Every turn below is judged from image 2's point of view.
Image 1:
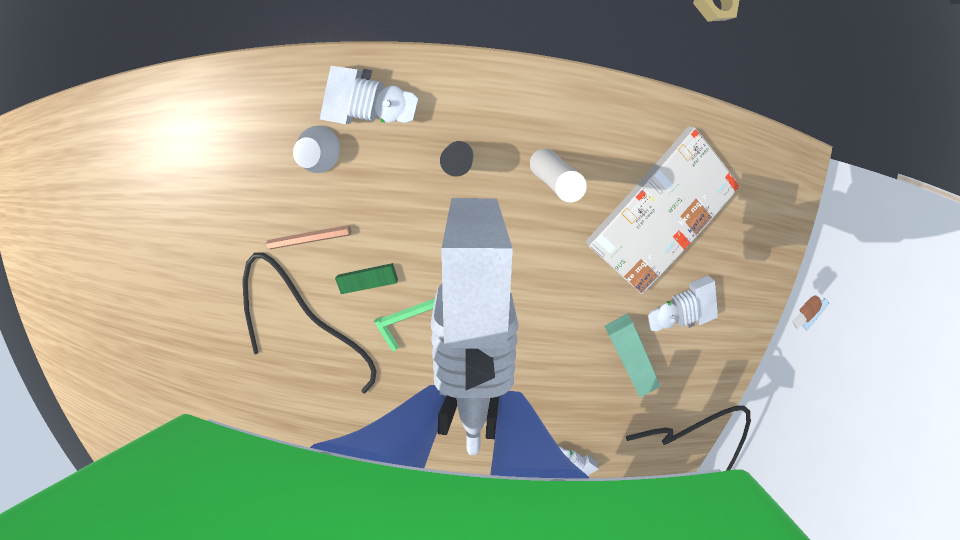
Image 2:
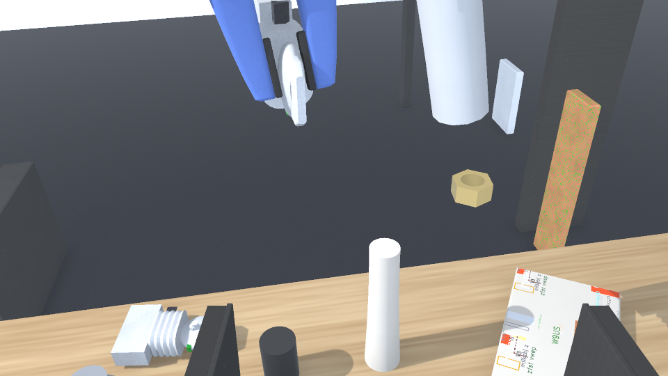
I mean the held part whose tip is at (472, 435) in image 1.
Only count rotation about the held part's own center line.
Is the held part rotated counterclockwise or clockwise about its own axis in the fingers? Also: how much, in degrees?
Clockwise, 7.0°
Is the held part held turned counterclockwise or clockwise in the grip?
Clockwise
